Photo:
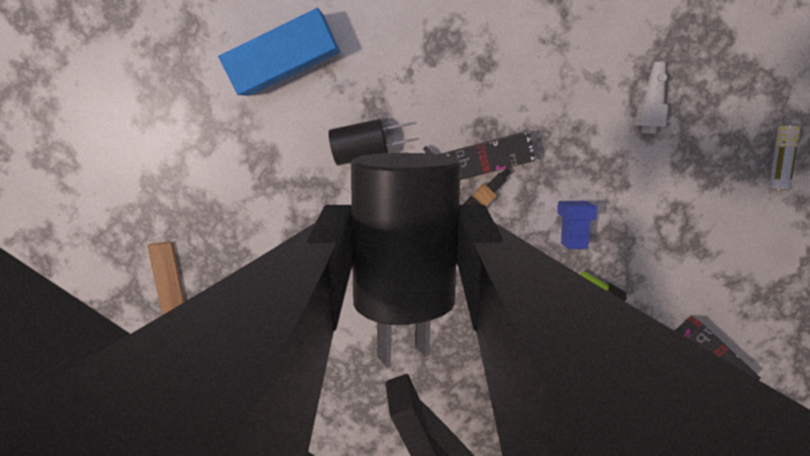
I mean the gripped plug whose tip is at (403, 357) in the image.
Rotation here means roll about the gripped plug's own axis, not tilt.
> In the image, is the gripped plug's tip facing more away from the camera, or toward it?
away
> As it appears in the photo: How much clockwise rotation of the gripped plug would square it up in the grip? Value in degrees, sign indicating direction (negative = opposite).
28
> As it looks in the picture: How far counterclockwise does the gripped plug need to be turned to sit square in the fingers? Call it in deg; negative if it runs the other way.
-28
